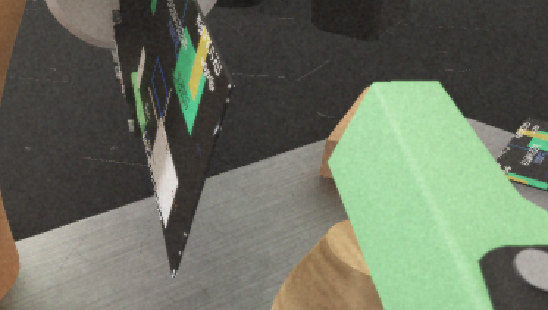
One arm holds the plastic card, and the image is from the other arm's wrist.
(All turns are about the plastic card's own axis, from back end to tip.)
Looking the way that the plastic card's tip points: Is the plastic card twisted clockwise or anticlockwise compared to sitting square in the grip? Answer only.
anticlockwise
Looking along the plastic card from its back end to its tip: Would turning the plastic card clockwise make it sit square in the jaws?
yes
